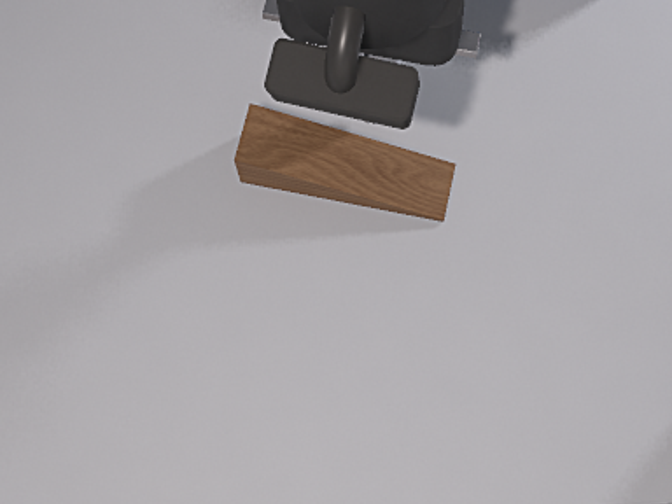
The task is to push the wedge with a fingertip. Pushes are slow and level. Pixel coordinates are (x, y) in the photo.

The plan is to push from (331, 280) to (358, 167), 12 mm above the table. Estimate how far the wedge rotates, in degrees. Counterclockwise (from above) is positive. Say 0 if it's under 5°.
28
